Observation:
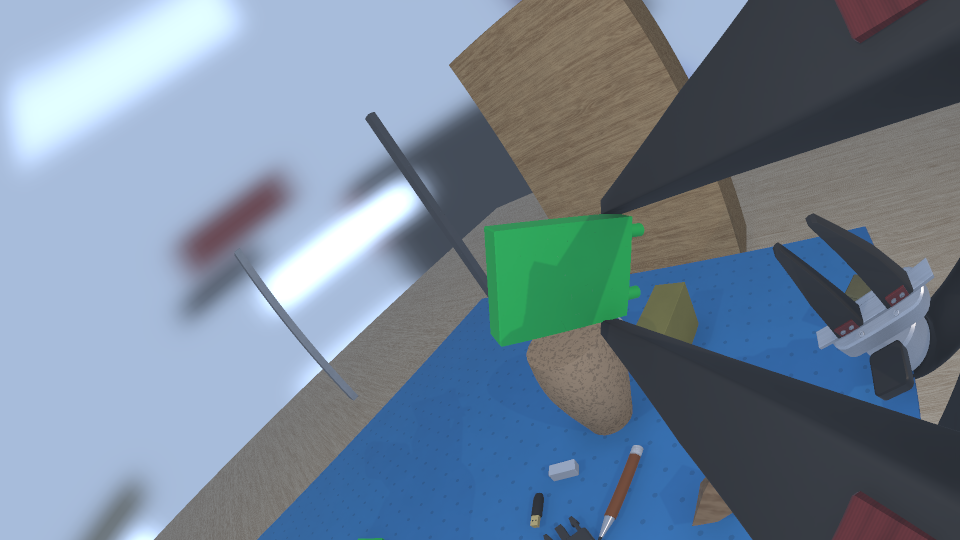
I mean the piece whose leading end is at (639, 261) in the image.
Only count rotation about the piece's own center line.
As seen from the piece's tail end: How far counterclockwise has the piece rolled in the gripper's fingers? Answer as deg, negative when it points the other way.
-15

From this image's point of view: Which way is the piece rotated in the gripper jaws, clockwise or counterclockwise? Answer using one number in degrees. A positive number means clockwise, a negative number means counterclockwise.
15

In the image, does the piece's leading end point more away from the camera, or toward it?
away

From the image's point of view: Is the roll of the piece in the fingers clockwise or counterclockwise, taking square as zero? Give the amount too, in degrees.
15° clockwise
